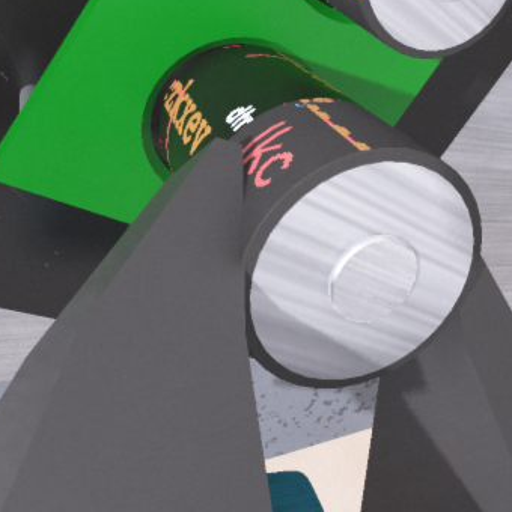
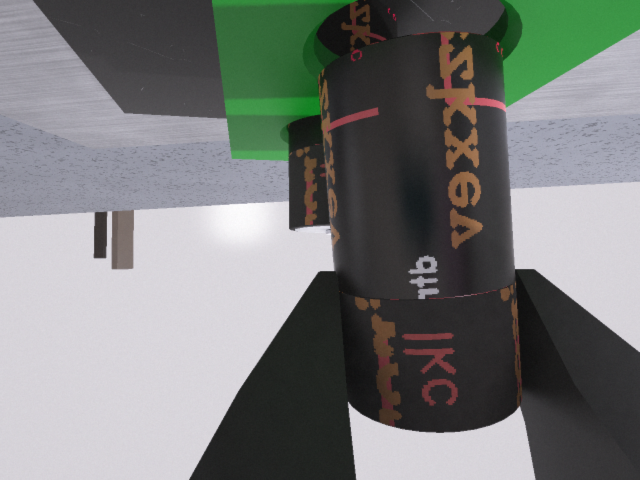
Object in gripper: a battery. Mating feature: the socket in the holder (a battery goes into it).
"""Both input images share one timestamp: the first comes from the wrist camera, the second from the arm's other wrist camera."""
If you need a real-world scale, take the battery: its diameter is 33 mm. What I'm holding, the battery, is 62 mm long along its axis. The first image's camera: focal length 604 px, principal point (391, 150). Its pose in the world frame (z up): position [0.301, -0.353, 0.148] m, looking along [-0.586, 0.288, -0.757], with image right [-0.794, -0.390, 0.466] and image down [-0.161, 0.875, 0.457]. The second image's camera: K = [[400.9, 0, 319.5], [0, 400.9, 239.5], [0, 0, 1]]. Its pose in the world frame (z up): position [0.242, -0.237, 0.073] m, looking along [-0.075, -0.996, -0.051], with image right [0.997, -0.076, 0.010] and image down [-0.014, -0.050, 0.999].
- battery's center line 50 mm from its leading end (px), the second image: (424, 333)

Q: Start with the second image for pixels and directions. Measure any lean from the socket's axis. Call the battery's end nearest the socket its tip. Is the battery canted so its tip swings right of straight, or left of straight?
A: Left

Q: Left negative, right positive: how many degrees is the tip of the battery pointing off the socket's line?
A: -3°
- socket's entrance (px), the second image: (406, 55)
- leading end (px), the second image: (405, 70)
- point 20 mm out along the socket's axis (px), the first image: (269, 172)
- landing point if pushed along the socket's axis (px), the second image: (405, 59)

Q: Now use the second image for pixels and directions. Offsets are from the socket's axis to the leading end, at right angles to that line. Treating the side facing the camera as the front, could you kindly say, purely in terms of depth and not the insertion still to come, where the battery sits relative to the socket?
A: Behind it

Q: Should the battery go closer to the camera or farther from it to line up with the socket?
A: Closer

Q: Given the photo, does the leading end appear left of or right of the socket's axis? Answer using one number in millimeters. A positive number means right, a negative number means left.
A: -0.2

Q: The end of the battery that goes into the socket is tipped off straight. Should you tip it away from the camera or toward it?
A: away

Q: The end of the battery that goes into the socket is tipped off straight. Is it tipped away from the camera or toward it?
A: toward
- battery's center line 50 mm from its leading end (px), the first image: (337, 235)
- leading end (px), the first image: (244, 124)
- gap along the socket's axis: 2.2 mm
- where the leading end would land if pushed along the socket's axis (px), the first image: (241, 119)
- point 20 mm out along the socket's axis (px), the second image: (408, 163)
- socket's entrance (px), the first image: (239, 125)
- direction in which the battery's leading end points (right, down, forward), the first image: [-0.45, -0.34, 0.82]

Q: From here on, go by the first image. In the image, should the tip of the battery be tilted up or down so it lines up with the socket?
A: up

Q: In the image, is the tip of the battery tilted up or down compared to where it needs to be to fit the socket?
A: down

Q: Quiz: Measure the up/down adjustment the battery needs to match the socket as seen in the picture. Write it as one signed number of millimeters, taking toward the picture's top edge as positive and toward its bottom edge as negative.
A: -1.2 mm

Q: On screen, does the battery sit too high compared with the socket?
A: Yes

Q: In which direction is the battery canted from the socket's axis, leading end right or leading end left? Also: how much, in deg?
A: right, 1°
